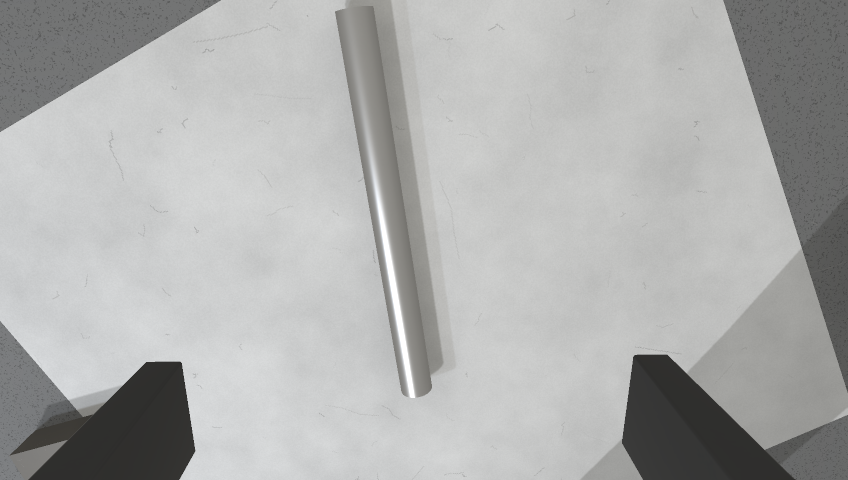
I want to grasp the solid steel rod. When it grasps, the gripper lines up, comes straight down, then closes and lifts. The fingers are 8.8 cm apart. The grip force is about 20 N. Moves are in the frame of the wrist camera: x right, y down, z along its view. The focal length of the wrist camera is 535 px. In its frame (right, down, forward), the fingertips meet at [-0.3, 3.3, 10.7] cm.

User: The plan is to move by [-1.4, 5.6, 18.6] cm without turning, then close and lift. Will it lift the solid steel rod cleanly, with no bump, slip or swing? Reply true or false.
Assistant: false
